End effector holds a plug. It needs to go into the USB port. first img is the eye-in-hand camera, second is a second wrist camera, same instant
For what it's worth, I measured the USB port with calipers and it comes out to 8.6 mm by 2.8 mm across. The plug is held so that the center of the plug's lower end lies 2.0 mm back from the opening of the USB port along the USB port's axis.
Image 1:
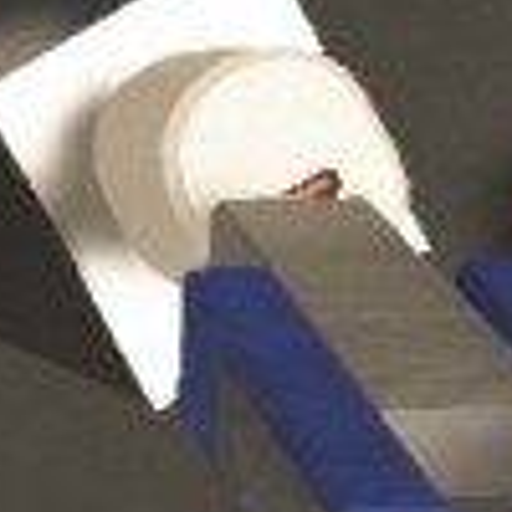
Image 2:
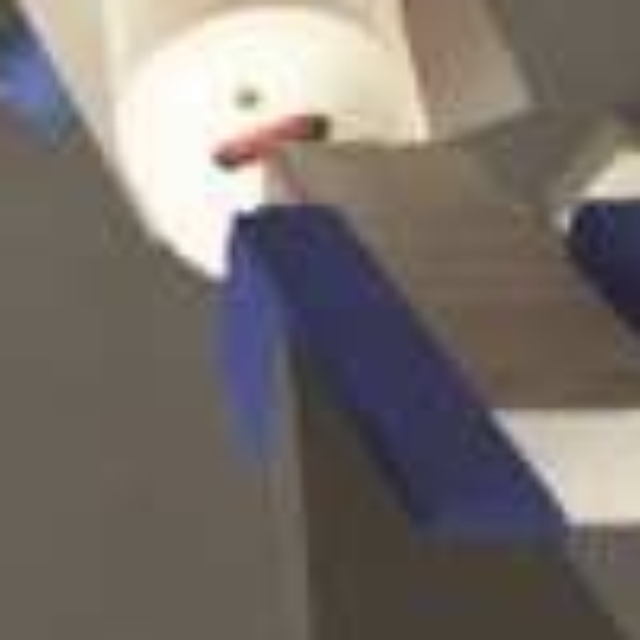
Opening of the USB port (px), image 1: (299, 200)
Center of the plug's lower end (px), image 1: (266, 208)
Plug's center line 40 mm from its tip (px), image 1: (419, 398)
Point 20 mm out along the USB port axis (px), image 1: (403, 214)
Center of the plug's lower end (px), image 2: (330, 156)
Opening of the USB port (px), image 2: (270, 142)
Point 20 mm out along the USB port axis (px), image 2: (300, 321)
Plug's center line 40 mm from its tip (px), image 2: (521, 398)
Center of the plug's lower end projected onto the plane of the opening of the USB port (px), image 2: (327, 139)
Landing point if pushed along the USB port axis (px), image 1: (256, 206)

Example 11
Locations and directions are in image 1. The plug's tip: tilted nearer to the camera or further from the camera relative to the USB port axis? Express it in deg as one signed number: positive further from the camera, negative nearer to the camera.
4

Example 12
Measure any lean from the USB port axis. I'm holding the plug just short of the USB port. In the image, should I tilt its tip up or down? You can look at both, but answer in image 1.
Down

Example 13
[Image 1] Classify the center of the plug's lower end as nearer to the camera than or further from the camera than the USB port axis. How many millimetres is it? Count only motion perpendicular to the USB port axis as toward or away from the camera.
Nearer, 3.6 mm

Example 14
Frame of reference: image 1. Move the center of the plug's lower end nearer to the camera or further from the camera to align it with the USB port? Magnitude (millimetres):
Further, 3.6 mm

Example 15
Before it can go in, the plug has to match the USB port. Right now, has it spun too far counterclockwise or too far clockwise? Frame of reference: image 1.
clockwise

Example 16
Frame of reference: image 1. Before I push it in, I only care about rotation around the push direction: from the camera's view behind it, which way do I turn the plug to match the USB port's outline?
Counterclockwise

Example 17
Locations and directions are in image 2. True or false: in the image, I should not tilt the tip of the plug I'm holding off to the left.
True

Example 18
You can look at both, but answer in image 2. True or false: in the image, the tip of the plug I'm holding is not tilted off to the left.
False
